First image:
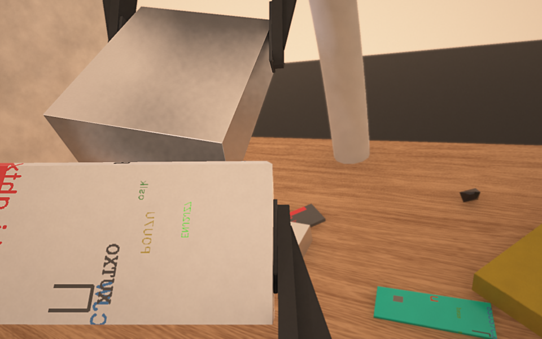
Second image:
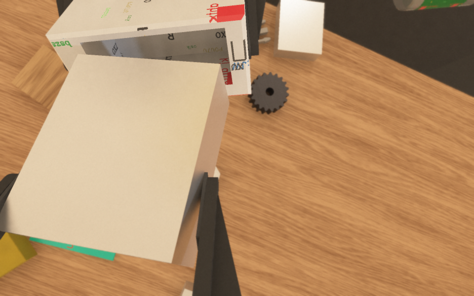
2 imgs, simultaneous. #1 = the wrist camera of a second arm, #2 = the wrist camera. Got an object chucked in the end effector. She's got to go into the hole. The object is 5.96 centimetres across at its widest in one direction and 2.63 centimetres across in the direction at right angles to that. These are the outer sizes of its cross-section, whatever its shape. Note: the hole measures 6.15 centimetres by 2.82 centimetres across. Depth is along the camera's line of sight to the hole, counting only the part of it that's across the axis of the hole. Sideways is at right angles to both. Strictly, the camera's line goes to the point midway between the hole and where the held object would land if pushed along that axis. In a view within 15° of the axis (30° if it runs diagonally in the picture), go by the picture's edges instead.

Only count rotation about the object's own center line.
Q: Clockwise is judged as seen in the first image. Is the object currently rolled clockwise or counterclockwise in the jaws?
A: Clockwise
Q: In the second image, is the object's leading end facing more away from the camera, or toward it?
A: Away
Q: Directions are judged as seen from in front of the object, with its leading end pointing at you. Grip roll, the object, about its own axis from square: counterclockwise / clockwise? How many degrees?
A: Clockwise, 7 degrees
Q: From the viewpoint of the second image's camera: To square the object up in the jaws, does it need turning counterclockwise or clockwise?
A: Clockwise
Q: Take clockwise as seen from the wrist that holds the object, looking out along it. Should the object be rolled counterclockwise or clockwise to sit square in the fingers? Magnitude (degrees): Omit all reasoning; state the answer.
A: Clockwise, 7 degrees
